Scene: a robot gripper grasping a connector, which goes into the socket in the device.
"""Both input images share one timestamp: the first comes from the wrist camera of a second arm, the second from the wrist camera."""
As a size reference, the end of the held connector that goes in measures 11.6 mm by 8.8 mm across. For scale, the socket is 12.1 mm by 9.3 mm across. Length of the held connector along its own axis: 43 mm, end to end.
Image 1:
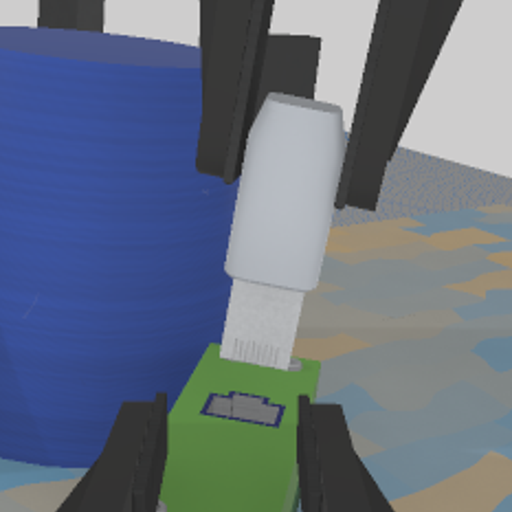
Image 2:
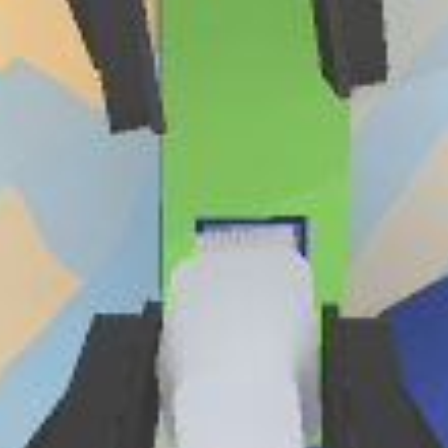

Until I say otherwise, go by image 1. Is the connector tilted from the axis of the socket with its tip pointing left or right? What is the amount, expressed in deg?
4° left

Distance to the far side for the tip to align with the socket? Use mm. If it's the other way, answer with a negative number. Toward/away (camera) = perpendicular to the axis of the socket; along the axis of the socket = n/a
4.2

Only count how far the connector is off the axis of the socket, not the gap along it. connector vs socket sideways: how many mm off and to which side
0.8 mm, right

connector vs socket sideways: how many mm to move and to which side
0.8 mm, left

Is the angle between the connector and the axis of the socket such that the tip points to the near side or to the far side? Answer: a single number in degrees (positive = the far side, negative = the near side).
0
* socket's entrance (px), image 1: (243, 409)
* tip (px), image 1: (254, 357)
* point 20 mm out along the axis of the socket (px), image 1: (255, 305)
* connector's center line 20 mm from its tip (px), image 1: (276, 245)
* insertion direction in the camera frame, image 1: [-0.11, 0.91, 0.39]
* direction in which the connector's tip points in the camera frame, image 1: [-0.18, 0.90, 0.39]
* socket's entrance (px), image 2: (251, 251)
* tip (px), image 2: (246, 255)
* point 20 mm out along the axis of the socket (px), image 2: (261, 313)
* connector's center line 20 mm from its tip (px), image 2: (243, 323)
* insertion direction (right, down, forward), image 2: [-0.08, -0.35, 0.93]
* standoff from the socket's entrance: 12.2 mm
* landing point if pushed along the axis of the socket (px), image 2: (241, 220)
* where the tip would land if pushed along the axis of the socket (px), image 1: (246, 420)

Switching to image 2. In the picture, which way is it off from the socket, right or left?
left

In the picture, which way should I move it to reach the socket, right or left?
right
